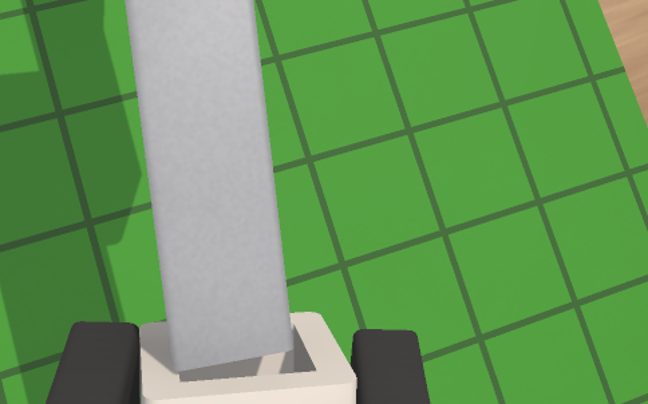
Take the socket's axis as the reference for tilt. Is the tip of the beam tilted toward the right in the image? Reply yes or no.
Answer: yes
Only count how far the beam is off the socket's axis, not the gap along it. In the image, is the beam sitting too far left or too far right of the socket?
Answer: Left
